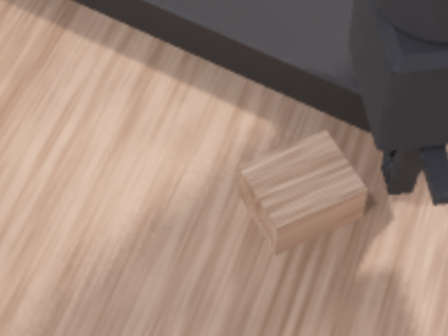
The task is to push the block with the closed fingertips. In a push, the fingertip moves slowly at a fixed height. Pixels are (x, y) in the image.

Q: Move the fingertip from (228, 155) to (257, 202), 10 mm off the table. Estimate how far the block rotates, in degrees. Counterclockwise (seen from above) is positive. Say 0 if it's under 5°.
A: 35
